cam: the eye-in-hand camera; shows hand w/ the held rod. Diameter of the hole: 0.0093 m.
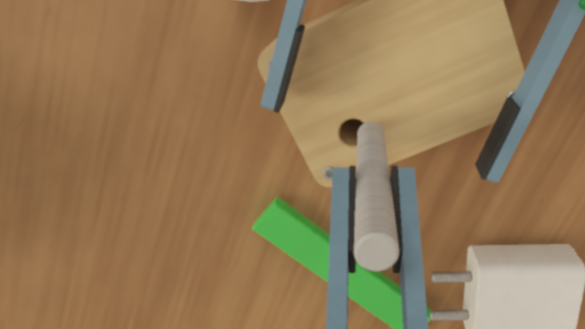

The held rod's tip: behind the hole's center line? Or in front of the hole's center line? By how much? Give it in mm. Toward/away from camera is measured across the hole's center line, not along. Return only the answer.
0.2 mm behind
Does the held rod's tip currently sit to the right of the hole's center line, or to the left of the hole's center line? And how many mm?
5.7 mm right
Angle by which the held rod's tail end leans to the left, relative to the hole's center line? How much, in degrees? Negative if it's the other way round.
0.3
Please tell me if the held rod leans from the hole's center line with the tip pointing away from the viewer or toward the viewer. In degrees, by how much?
0.0°
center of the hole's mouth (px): (353,132)
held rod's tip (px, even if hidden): (370,133)
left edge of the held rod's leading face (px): (359,134)
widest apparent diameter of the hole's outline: 29 px
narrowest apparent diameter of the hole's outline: 27 px
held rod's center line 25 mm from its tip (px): (372,162)
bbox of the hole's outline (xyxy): [339, 119, 367, 146]
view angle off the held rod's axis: 18.3°
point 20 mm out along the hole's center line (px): (352,154)
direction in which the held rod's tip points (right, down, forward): [0.01, -0.41, 0.91]
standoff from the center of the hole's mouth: 0.5 mm
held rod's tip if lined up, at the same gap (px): (353,133)
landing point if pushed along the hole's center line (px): (370,133)
